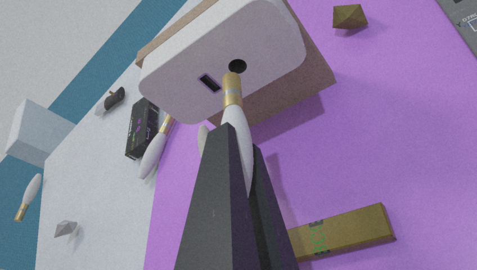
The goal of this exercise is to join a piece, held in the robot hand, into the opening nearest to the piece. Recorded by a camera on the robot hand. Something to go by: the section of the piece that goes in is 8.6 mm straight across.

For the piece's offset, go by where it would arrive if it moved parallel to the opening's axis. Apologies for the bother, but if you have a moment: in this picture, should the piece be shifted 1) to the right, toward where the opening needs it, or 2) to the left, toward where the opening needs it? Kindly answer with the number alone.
1
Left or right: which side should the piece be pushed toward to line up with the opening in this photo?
right
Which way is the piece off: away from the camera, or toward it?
toward
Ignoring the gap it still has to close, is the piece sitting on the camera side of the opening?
Yes
